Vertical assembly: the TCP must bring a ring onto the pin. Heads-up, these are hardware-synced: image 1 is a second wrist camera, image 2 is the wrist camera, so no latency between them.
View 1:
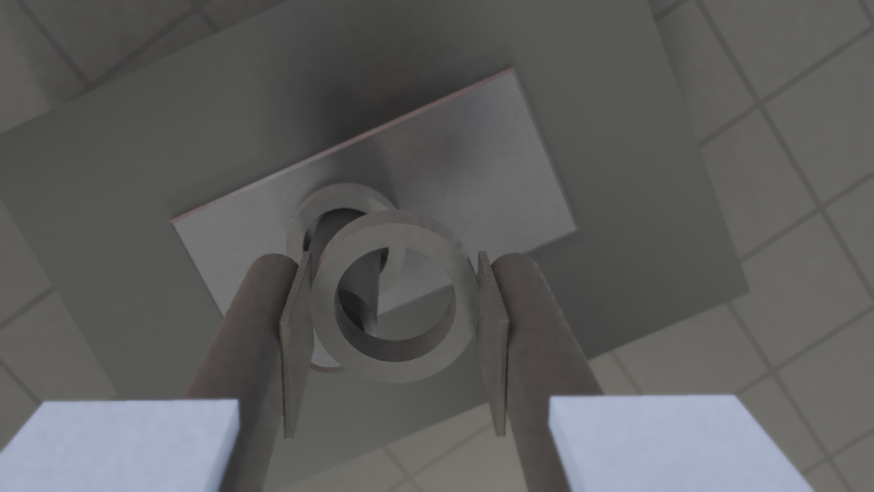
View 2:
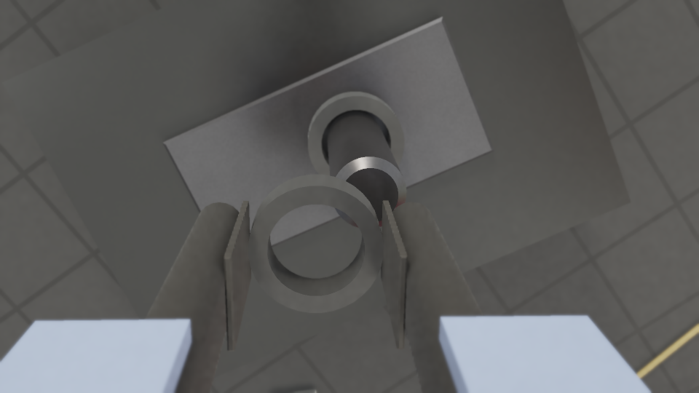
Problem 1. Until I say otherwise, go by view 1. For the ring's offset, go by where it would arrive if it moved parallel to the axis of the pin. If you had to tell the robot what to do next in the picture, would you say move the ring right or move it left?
I'd say move it left.
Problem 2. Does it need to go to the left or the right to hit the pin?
left
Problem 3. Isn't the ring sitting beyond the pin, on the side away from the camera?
No
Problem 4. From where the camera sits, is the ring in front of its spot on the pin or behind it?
in front
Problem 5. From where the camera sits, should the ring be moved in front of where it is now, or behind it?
behind
